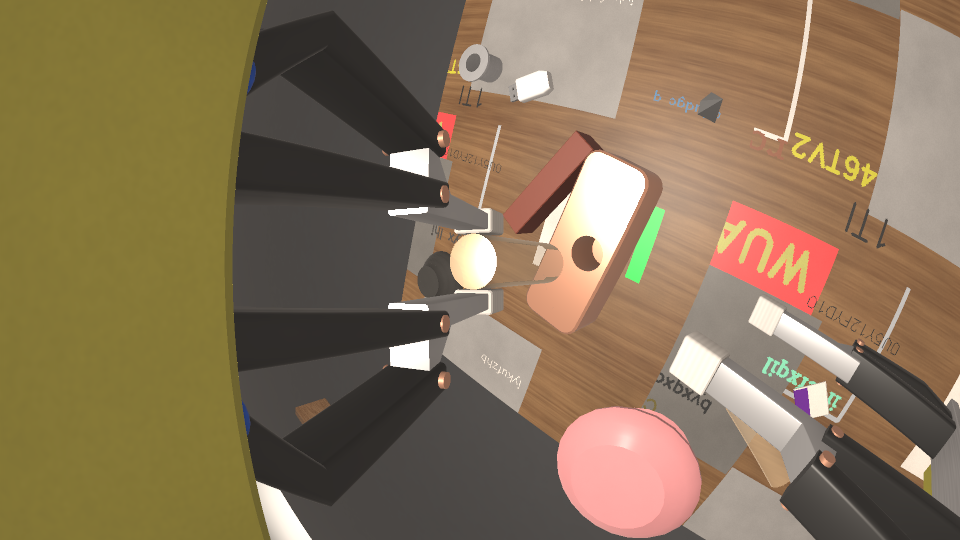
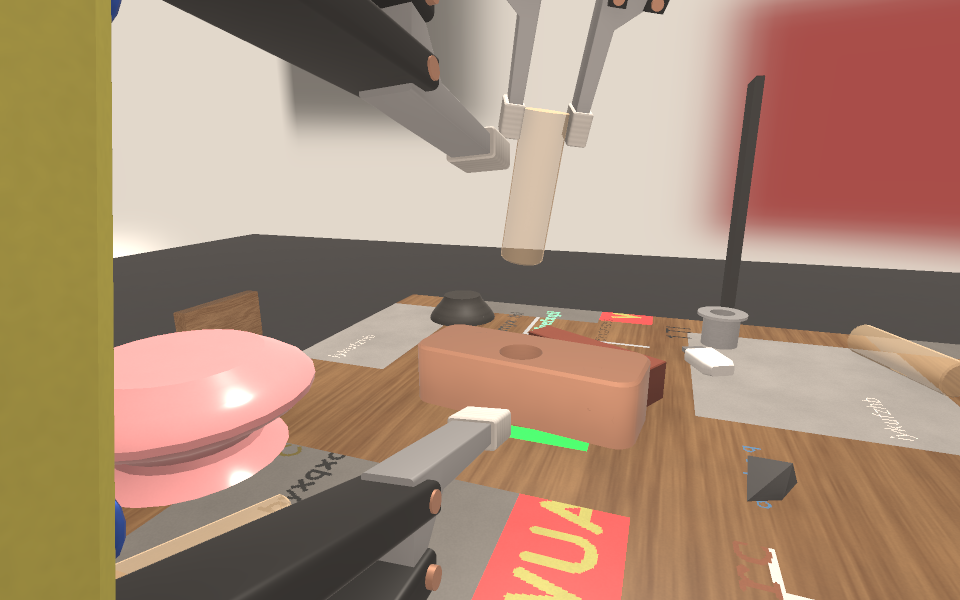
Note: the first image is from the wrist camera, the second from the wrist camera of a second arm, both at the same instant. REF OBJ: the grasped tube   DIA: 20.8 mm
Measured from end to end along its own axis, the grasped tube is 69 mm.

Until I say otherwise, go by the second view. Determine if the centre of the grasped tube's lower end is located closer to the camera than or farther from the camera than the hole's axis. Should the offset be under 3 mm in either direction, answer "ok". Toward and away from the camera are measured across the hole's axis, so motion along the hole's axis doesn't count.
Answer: ok
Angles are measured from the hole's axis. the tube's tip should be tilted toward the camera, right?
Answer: yes
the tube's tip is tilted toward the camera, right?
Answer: no
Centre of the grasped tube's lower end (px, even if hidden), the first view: (545, 263)
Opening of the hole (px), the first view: (586, 253)
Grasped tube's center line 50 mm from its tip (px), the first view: (497, 262)
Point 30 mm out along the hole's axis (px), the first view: (562, 258)
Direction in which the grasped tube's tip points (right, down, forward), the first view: [0.54, -0.01, 0.84]
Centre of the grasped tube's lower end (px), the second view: (521, 258)
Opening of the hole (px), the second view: (520, 351)
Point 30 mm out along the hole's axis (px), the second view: (521, 295)
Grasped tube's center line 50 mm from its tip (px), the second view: (538, 155)
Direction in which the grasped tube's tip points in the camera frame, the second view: [-0.12, 0.90, 0.41]
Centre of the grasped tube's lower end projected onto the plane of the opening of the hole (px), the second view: (519, 352)
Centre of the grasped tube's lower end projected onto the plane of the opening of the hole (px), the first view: (587, 254)
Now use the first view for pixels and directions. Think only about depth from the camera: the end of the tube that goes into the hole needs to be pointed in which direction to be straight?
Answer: Toward the camera
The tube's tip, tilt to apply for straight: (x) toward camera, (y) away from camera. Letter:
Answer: x
